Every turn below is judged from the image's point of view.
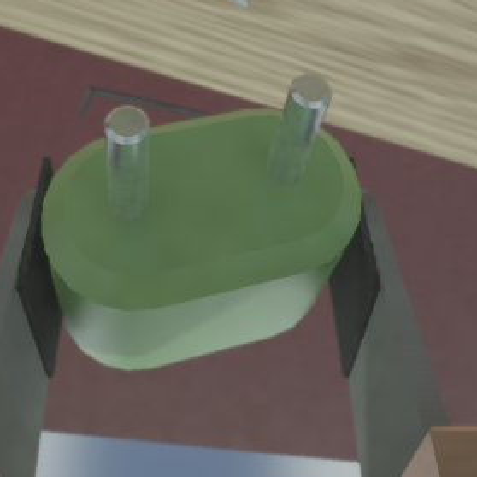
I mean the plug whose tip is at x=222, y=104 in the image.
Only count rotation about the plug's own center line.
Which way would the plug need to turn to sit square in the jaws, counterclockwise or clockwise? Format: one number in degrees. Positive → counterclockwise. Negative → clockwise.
-15
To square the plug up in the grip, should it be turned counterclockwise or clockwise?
Clockwise
